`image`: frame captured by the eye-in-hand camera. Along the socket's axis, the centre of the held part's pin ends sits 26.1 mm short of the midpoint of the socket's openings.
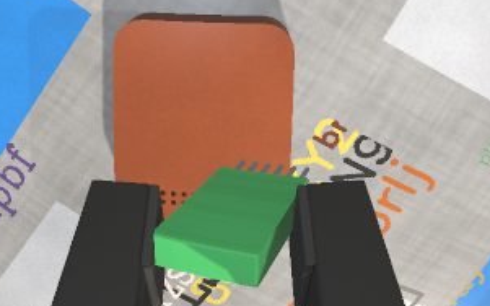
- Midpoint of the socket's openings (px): x=167, y=197
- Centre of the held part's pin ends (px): x=274, y=171
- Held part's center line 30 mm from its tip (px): x=214, y=247
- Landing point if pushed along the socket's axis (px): x=269, y=127

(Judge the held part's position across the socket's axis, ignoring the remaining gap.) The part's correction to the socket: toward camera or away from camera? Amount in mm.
Away from camera, 22.2 mm.

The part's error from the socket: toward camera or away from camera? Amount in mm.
Toward camera, 22.2 mm.

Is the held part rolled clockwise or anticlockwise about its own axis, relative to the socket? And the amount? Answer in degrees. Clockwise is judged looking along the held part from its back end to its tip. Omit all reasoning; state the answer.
Anticlockwise, 1.1 deg

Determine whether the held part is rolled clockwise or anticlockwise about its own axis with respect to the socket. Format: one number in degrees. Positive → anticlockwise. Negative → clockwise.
1.1

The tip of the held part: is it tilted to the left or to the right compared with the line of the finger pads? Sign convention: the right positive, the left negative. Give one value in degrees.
21.3

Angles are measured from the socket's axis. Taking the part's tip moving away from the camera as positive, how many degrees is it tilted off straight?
-3.5°

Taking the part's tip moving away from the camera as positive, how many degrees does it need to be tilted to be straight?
3.5°

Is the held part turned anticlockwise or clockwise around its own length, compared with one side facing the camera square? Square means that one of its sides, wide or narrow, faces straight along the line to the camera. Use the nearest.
Anticlockwise
